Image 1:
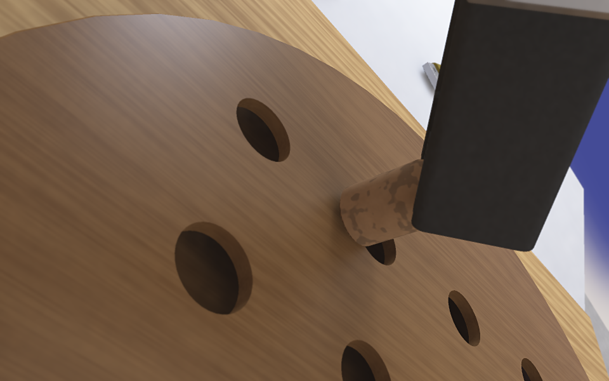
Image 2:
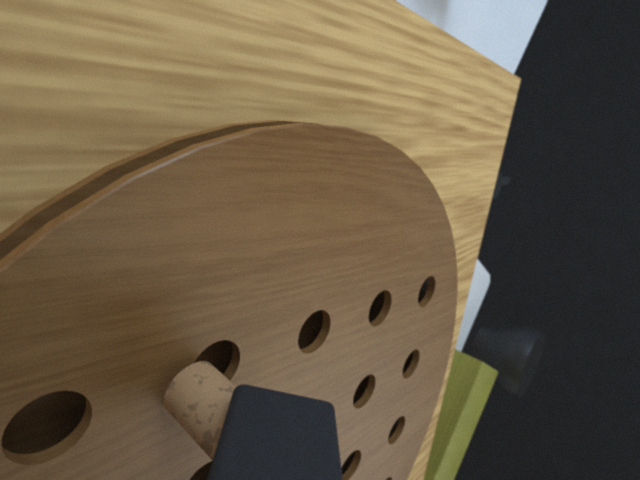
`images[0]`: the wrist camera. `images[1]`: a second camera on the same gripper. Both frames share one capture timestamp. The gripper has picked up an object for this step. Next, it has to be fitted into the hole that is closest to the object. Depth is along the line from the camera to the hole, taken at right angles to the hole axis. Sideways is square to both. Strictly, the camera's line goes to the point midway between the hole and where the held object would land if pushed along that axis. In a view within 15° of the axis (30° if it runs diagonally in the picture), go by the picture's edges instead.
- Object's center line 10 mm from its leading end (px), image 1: (398, 202)
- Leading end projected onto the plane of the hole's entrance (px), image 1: (353, 218)
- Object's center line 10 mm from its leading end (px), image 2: (215, 412)
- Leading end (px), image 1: (357, 216)
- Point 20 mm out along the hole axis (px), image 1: (457, 194)
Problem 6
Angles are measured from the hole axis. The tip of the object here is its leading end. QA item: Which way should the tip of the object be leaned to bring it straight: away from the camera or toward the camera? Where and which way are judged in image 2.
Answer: The tip should be leaned 9° away from the camera.
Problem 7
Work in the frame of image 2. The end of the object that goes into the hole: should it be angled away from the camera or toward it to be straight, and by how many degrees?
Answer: Away from the camera, 9°
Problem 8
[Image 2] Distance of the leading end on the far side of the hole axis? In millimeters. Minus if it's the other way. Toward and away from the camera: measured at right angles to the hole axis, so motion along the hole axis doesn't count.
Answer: -4.0
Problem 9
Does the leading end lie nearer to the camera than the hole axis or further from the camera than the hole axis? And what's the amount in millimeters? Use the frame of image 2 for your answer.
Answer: Nearer, 4.0 mm
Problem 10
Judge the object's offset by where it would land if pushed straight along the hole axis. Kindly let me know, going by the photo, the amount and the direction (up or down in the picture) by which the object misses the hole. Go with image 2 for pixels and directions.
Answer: Down, 6.8 mm
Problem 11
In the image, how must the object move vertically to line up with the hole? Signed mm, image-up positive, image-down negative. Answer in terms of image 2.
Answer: +6.8 mm
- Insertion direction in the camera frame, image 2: [-0.72, -0.27, 0.64]
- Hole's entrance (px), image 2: (216, 367)
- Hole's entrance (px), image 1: (376, 235)
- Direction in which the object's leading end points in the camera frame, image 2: [-0.75, -0.38, 0.54]
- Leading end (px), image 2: (188, 385)
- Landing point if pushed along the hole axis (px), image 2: (186, 383)
